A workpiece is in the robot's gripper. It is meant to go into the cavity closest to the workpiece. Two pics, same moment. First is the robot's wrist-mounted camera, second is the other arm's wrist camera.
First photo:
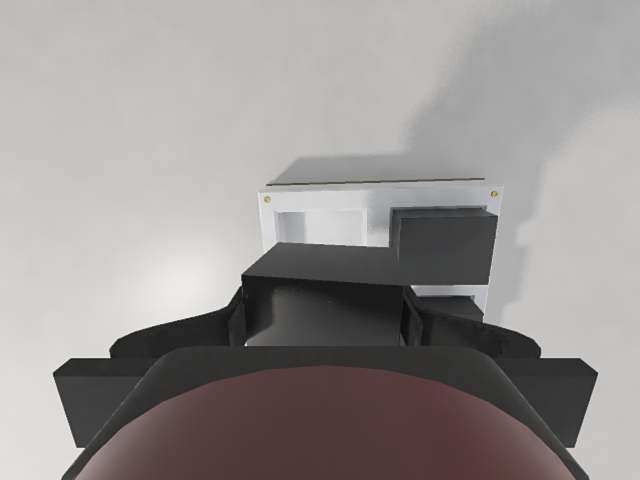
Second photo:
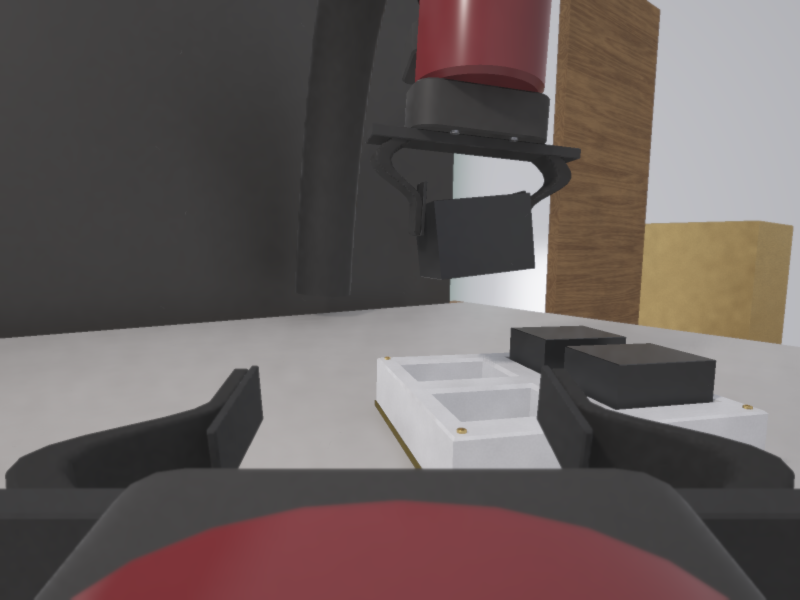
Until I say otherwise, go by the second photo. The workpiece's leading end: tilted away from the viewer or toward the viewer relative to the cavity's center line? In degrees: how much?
1° away
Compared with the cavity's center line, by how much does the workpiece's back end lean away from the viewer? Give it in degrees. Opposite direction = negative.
-1
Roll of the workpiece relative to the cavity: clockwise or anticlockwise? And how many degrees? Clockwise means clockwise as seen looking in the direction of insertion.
2° clockwise
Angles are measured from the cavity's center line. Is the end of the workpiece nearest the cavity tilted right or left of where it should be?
right
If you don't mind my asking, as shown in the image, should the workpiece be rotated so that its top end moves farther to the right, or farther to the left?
Its top end should move 7° farther to the right.
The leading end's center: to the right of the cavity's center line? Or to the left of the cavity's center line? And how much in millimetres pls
10.1 mm right
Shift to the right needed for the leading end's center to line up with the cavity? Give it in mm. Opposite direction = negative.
-10.1
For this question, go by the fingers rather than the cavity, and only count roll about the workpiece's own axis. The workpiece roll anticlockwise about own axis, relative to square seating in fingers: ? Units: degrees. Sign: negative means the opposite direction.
0
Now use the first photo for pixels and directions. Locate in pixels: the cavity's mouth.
(321, 244)
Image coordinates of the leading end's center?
(334, 286)
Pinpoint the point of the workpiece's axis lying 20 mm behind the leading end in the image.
(328, 306)
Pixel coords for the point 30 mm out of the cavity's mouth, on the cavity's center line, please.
(318, 260)
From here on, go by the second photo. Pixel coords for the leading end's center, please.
(475, 272)
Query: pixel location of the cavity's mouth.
(454, 368)
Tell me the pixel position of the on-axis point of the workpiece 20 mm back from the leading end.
(472, 238)
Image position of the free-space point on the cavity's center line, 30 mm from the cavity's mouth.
(456, 318)
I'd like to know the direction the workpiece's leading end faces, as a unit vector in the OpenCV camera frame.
[0.10, 0.99, 0.11]
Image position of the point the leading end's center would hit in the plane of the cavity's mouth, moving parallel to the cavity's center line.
(471, 368)
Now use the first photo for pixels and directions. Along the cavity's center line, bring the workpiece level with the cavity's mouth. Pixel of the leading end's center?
(336, 248)
